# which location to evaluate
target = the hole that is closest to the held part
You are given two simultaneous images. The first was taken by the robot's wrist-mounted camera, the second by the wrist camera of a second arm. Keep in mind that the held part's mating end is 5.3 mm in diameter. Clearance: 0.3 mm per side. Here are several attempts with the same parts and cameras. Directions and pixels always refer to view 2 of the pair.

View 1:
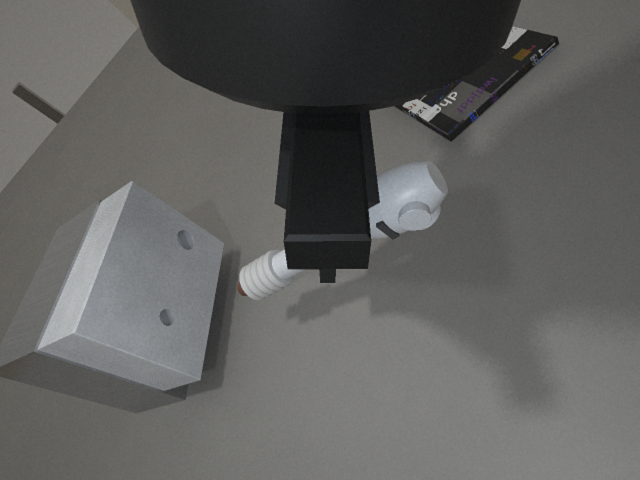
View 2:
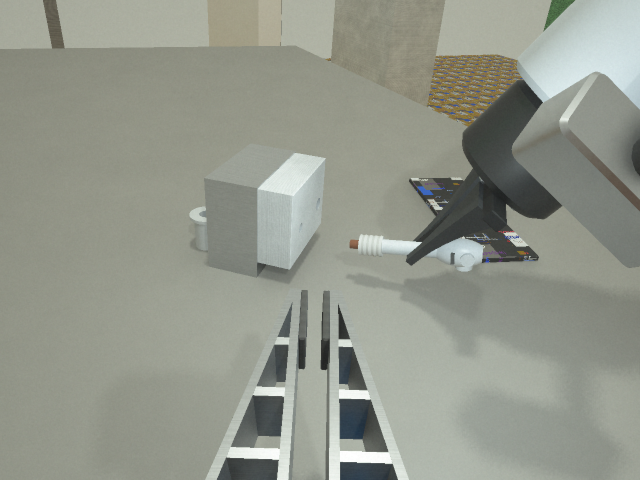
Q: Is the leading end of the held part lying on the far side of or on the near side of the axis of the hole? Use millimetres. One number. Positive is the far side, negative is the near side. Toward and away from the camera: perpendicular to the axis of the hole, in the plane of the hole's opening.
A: 6.7
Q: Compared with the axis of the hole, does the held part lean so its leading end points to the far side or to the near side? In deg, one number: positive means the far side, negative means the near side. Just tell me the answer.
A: 5
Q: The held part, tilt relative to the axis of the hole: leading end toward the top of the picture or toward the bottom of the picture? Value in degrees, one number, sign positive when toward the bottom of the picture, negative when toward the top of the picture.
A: 7
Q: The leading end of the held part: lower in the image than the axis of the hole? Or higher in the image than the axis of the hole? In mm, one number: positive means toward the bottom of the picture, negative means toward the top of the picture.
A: 3.2
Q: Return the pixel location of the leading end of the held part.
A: [350, 243]

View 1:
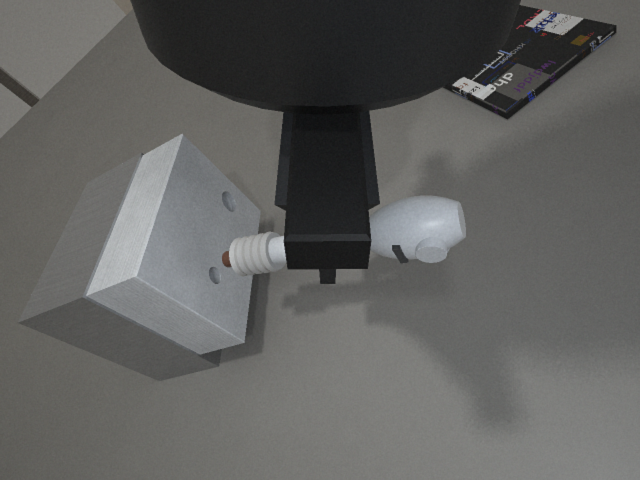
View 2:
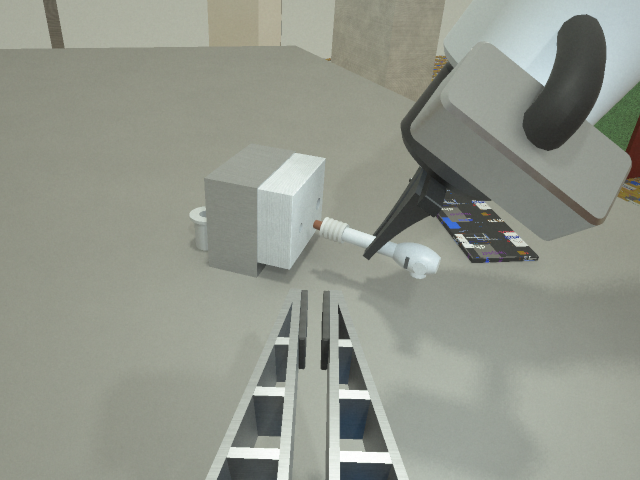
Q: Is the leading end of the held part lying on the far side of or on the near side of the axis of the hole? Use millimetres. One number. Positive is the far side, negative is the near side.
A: -0.7
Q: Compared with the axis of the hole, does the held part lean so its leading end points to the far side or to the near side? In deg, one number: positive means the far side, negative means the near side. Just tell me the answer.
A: 7
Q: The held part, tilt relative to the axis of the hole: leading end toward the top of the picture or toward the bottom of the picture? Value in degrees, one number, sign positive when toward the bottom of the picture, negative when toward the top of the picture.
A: -7
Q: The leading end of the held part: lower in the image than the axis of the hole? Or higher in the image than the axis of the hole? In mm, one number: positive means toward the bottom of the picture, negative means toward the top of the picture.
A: -3.9
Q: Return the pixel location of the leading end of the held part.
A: [315, 223]

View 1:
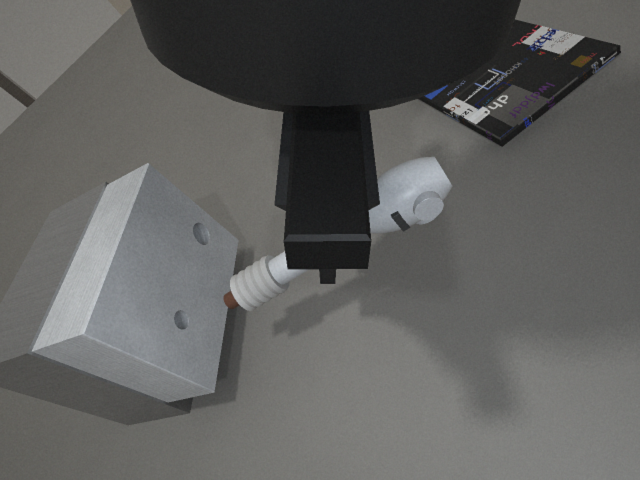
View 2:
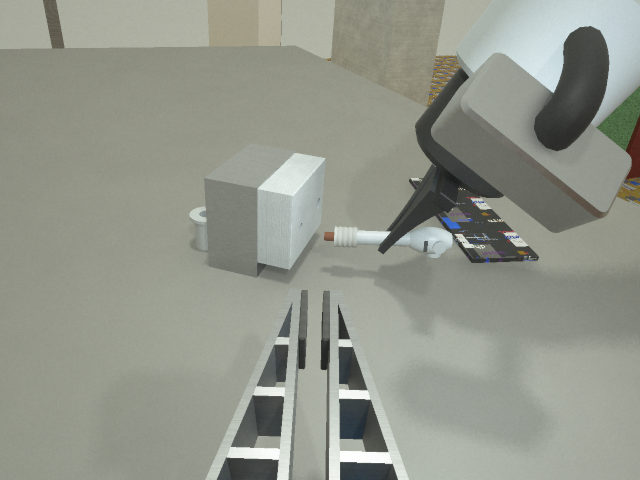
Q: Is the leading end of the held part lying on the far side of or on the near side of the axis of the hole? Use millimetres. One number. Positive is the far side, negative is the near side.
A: 7.0
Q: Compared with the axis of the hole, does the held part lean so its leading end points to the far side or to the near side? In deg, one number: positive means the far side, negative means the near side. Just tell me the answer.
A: -8
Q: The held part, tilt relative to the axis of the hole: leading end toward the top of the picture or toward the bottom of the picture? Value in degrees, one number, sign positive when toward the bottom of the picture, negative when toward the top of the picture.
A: 9
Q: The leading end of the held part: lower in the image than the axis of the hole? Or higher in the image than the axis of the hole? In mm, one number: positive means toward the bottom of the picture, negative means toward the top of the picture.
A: 1.9
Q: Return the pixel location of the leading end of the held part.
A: [324, 236]

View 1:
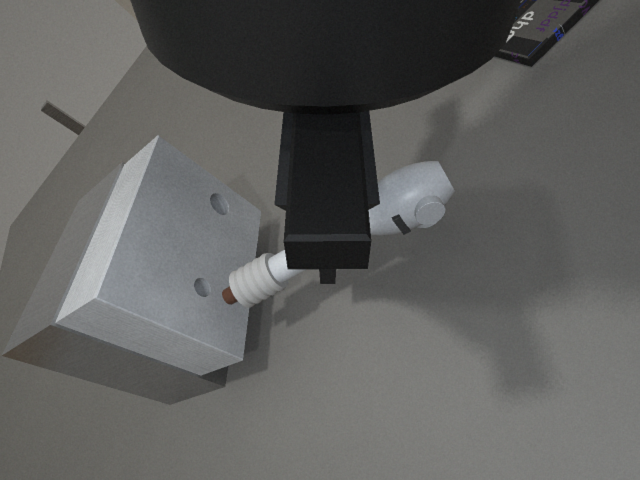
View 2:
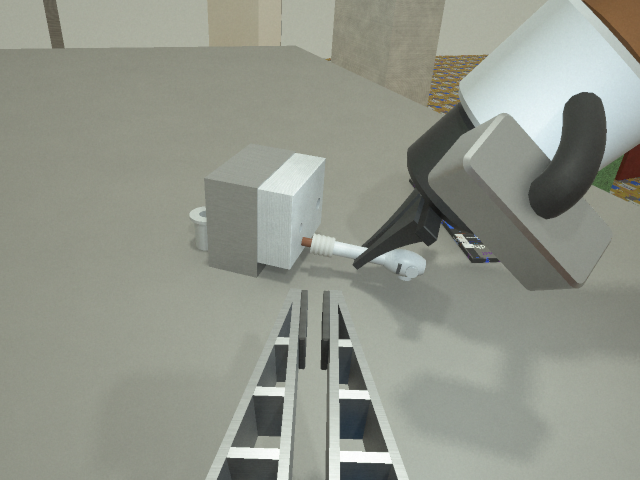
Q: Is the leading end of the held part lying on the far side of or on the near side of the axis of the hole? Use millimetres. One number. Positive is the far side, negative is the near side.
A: 4.8
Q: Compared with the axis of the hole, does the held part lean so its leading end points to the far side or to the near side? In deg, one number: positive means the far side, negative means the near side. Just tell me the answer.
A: -11
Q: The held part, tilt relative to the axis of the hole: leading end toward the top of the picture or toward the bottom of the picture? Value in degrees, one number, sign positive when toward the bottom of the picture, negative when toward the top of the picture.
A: 0
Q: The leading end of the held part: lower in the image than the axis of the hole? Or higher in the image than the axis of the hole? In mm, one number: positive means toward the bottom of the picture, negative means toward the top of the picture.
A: 7.3
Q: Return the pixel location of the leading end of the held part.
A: [301, 241]
